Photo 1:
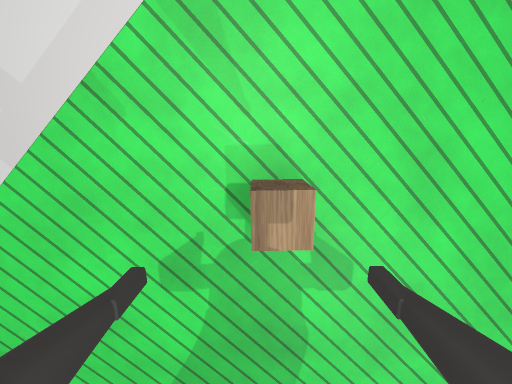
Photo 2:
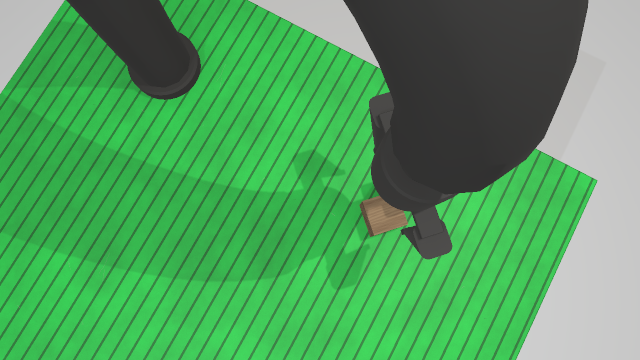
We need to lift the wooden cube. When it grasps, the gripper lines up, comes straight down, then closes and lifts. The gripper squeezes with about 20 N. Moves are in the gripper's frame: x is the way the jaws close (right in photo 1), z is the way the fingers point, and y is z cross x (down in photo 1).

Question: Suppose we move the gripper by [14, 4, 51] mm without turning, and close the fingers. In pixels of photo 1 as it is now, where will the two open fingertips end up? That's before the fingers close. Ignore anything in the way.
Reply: [212, 230] and [348, 229]

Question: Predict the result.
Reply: The fingers miss it, and close on air.
